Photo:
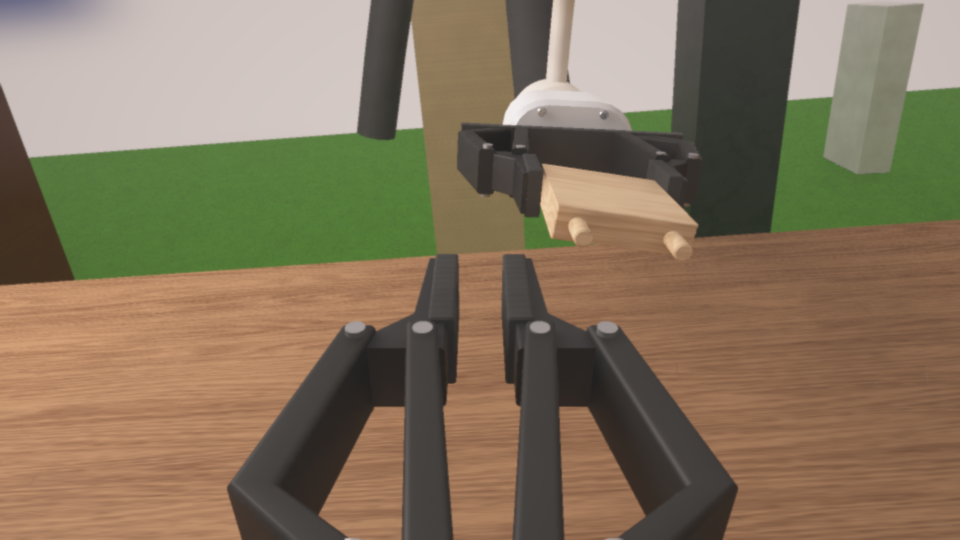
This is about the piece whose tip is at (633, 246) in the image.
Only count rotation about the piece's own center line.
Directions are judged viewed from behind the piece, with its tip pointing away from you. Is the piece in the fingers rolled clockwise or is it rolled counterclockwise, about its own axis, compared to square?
Counterclockwise
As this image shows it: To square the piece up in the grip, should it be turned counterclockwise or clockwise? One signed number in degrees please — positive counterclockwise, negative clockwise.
6
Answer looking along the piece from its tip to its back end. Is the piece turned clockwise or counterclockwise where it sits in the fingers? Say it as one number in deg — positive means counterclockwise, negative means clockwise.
-6
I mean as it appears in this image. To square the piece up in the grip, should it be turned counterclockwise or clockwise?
Counterclockwise
